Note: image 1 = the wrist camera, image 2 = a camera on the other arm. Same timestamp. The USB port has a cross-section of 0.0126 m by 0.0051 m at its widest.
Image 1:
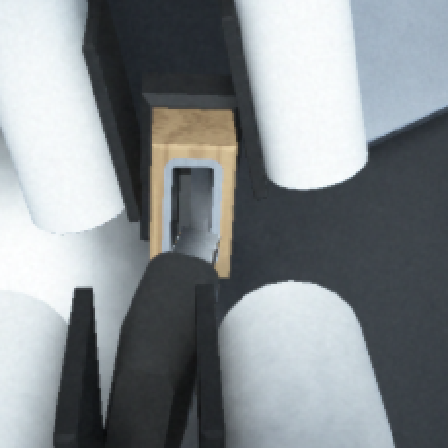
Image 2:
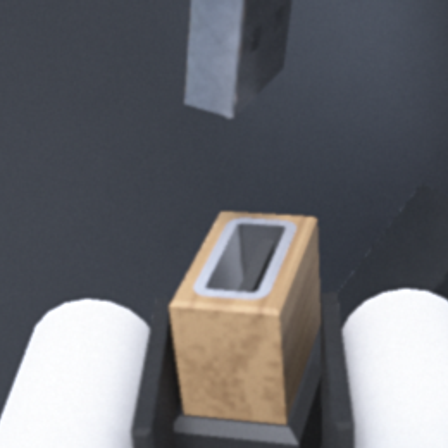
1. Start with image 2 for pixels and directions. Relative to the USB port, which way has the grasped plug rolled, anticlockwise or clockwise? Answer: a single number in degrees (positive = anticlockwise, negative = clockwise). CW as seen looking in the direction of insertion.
-8
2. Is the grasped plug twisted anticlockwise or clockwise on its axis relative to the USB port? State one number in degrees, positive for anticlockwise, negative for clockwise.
-8
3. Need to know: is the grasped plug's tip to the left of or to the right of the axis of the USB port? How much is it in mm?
right, 0.2 mm
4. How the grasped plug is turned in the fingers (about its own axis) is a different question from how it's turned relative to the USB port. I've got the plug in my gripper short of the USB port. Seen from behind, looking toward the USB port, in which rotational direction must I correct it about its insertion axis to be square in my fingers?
Counter-clockwise
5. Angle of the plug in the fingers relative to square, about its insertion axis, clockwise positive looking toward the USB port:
+11°
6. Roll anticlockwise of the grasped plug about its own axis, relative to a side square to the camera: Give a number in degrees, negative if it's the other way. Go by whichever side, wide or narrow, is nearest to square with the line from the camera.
-20
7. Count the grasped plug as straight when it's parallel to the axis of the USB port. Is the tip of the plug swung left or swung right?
It's swung left.
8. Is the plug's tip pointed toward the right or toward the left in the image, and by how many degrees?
Toward the left, 10°
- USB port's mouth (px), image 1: (191, 214)
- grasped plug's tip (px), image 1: (192, 277)
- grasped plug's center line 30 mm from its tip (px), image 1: (139, 422)
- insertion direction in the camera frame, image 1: [-0.02, -0.55, 0.83]
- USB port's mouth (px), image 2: (247, 256)
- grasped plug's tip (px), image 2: (235, 87)
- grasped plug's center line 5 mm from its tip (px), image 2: (241, 30)
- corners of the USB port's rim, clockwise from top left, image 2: (237, 223), (287, 226), (257, 293), (203, 289)
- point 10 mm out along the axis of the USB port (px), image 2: (239, 159)
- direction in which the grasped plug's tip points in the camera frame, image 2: [-0.12, 0.75, 0.66]
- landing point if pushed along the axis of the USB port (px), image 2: (249, 256)
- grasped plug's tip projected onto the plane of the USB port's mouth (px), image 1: (190, 215)
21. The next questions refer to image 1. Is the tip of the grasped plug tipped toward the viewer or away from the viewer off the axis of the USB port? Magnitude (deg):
away, 1°
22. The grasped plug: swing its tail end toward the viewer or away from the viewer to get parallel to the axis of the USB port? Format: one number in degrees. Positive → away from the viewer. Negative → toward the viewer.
+1
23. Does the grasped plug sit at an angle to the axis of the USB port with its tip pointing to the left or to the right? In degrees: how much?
right, 10°
